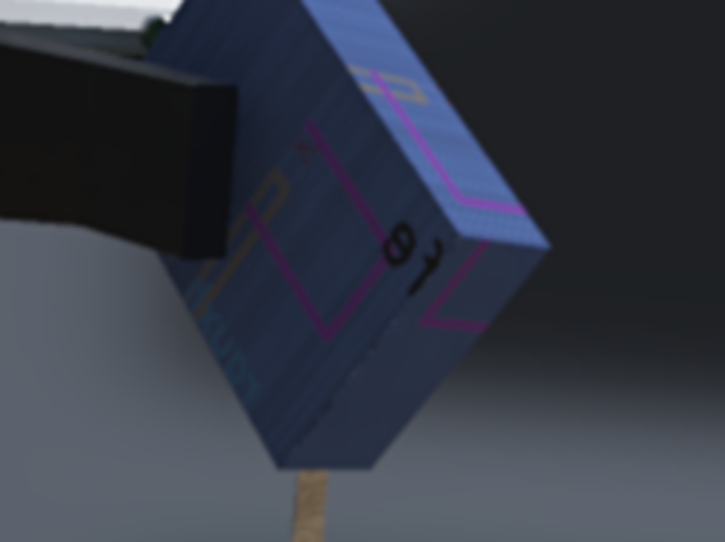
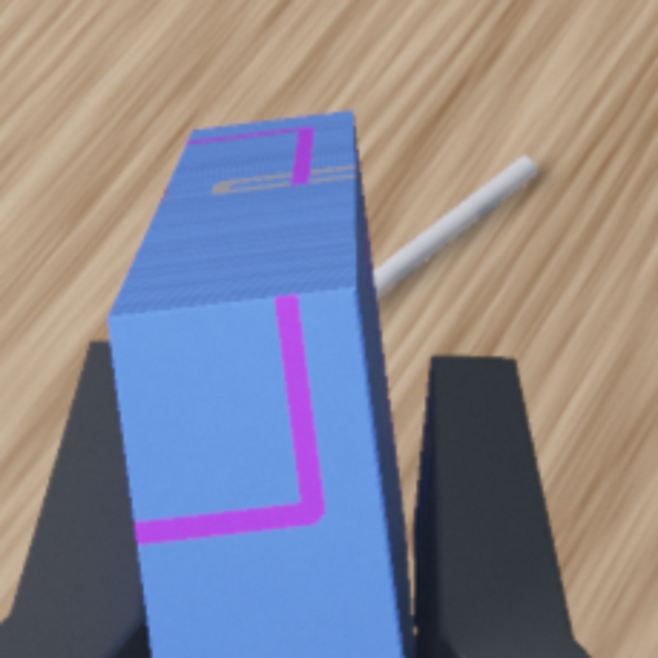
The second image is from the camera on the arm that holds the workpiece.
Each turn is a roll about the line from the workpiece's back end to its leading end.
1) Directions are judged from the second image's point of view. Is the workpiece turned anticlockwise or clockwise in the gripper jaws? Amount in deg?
anticlockwise, 10°

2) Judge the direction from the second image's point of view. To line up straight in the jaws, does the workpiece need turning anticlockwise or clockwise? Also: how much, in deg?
clockwise, 10°
